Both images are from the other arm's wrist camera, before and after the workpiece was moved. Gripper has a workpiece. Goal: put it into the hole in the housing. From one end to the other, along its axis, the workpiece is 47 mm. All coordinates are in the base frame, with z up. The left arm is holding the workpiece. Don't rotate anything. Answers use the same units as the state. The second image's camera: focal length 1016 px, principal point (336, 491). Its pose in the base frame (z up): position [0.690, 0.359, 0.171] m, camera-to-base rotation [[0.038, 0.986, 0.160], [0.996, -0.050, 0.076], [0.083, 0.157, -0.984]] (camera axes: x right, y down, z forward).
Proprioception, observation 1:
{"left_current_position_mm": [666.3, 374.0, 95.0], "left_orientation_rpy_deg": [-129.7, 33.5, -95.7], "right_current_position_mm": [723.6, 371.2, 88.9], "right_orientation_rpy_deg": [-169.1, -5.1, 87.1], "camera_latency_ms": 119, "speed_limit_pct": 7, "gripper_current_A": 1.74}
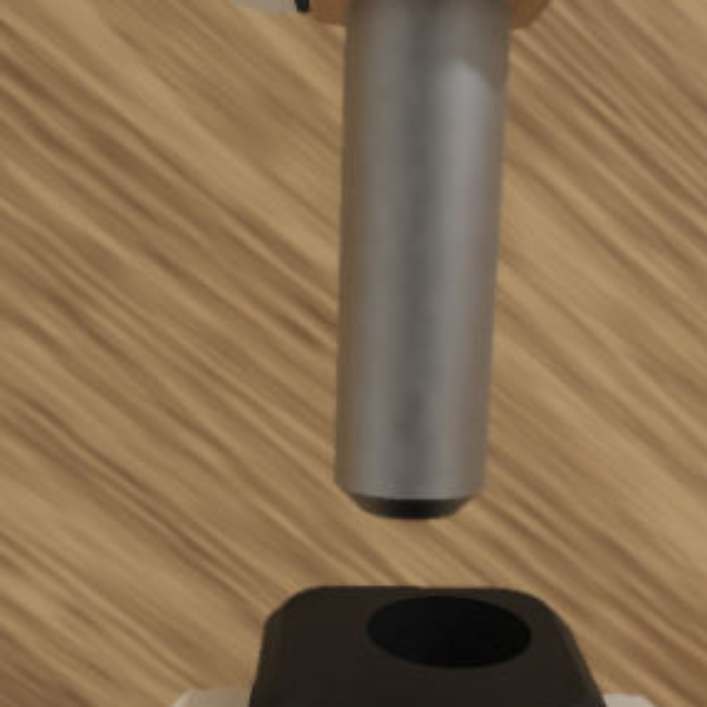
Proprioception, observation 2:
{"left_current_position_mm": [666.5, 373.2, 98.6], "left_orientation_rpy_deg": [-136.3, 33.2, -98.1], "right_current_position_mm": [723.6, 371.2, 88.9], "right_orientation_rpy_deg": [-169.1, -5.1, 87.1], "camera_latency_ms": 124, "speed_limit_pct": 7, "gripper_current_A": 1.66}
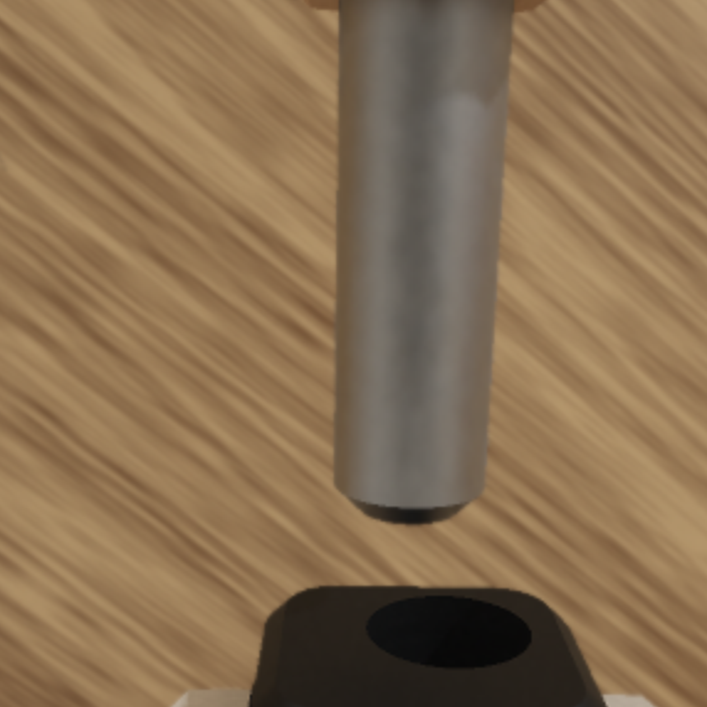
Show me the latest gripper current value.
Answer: 1.66 A

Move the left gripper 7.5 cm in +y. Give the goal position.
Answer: [666.5, 448.2, 98.6]
